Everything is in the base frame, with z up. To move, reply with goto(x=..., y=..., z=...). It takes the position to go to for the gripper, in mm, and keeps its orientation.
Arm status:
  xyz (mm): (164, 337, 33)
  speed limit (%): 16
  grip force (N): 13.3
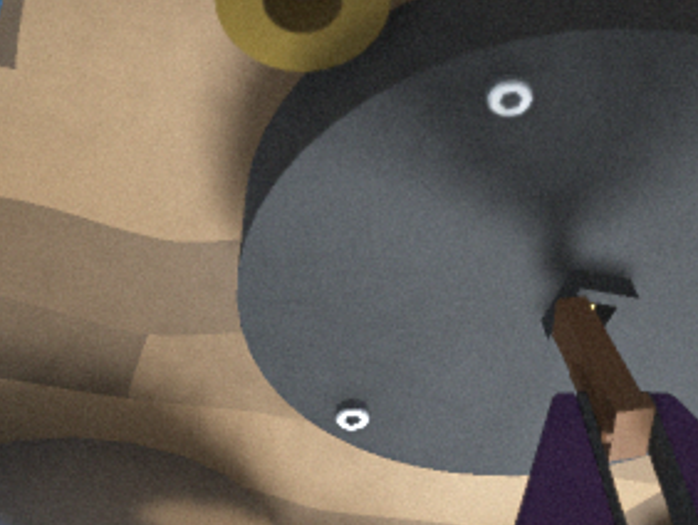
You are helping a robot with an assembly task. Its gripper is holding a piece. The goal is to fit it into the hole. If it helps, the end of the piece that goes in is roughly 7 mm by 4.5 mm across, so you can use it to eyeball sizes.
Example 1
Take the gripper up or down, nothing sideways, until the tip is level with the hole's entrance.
goto(x=164, y=337, z=31)
